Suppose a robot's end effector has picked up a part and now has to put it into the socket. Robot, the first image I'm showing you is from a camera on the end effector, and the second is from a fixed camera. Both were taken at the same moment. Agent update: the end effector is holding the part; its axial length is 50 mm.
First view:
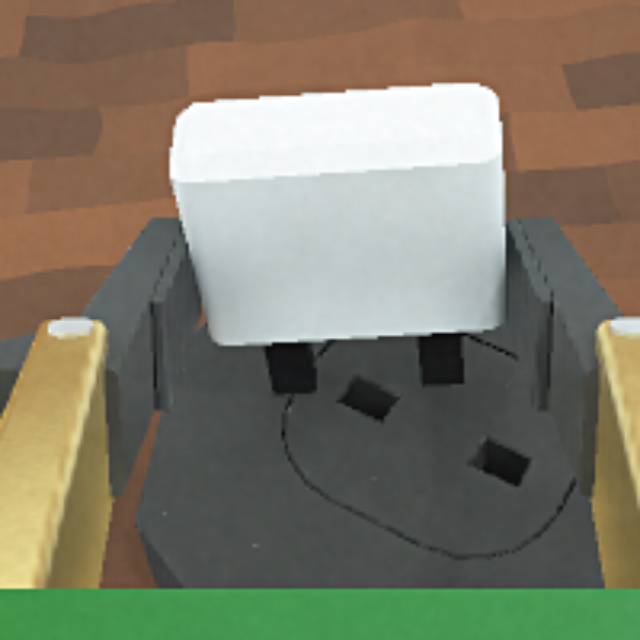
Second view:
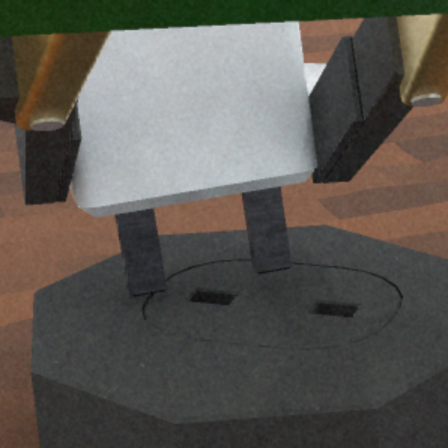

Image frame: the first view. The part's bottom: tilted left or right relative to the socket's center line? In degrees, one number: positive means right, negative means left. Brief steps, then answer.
Bottom at [369, 381]
50 mm back along its center line: [332, 120]
If it were straight, that would be at [359, 155]
The difference has a component of 27.0 px left
At about 8.19 px/mm, that's 27.0 / 8.19 = 3.3 mm
Its upper end leans asin(3.3 / 50) = 4° that way, so its bottom points right
Answer: +4

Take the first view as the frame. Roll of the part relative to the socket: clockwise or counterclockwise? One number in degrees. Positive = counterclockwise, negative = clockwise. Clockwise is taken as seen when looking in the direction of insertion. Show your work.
Across its bottom, its midline runs from [274, 386] to [464, 375]
Matched to the socket, that would run from [289, 350] to [453, 414]
So it's rolled about 30° counterclockwise
Answer: +30

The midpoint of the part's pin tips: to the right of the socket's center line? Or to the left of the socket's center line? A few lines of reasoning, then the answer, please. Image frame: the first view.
Bottom at [369, 381], socket at [433, 429]
Gap along the axis ≈ 2.4 mm
Pushed straight in, it lands at [369, 389]
Its miss has a component of 63.8 px left
Scale that way ≈ 6.74 px/mm
Offset = 63.8 / 6.74 = 9.5 mm
Answer: left

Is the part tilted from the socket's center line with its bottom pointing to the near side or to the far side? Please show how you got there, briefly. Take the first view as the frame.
Bottom at [369, 381]
50 mm back along its center line: [332, 120]
If it were straight, that would be at [359, 155]
The difference has a component of 38.3 px to the far side
At about 6.03 px/mm, that's 38.3 / 6.03 = 6.4 mm
Its upper end leans asin(6.4 / 50) = 7° that way, so its bottom points to the near side
Answer: near side

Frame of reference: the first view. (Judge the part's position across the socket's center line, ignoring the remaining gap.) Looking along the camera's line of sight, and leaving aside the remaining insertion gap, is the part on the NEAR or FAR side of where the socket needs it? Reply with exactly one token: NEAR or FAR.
FAR
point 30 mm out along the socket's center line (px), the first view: [436, 309]
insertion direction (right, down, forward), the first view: [0.03, 0.62, 0.79]
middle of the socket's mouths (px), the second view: [273, 302]
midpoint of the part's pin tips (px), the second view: [210, 280]
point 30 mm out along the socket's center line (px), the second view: [263, 135]
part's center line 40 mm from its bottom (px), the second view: [173, 49]
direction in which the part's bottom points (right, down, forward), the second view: [0.10, 0.90, 0.42]
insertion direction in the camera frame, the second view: [0.00, 0.86, 0.51]
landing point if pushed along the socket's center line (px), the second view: [211, 293]
